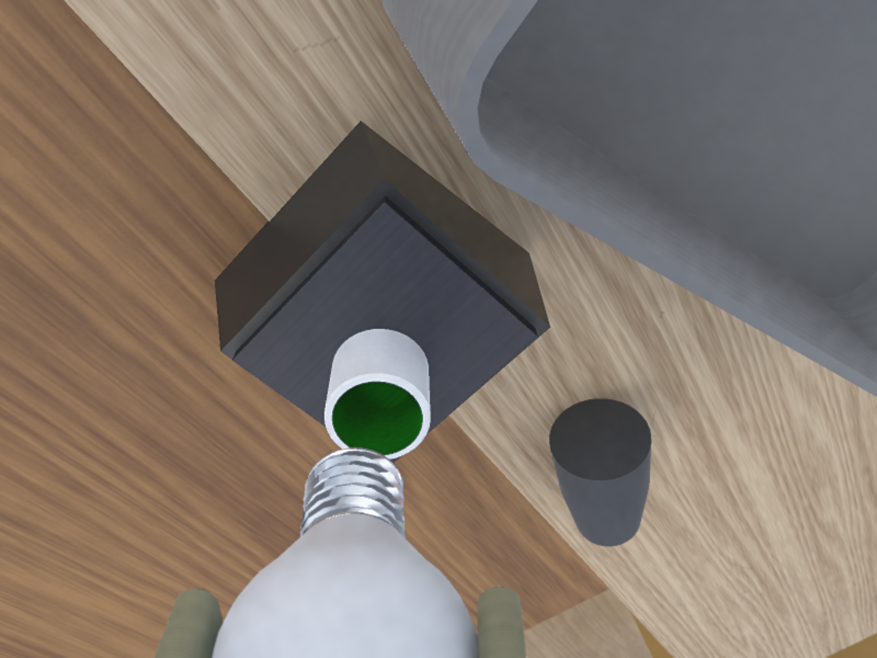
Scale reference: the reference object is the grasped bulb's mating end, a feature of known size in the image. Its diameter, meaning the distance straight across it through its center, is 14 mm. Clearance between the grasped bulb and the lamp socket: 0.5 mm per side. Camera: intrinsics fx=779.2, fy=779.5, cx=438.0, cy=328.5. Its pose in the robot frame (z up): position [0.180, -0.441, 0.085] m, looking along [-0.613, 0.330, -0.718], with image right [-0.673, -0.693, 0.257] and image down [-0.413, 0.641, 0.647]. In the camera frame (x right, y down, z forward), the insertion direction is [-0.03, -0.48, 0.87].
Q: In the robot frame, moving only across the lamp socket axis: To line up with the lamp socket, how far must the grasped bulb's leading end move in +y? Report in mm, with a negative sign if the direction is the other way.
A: -0.4

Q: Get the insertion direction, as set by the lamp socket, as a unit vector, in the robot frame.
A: [-0.32, 0.00, -0.95]

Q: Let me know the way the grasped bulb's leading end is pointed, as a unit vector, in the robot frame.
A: [-0.29, 0.03, -0.96]

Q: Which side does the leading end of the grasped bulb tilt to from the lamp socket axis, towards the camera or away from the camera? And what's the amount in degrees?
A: 0 deg

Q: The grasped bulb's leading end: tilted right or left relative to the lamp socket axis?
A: left

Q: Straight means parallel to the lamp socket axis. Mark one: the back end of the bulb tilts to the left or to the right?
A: right

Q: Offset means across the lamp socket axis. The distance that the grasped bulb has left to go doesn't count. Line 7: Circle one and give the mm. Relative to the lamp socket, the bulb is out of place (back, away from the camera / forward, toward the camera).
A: Forward, toward the camera, 1.6 mm

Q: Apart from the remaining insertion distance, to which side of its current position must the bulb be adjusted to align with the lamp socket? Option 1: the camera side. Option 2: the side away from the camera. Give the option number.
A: 2

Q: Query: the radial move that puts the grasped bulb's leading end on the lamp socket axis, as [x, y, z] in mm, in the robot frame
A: [-2.9, -0.4, 1.0]
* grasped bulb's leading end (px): (354, 483)
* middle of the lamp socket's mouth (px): (377, 419)
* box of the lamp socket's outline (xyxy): [331, 381, 422, 455]
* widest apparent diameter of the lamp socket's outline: 91 px
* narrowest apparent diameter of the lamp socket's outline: 74 px
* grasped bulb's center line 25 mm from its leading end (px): (349, 626)
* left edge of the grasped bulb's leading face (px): (307, 482)
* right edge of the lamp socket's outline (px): (422, 422)
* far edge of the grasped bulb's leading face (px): (352, 519)
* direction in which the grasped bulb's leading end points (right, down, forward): [-0.07, -0.48, 0.87]
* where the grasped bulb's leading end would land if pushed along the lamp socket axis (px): (361, 410)
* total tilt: 2 deg
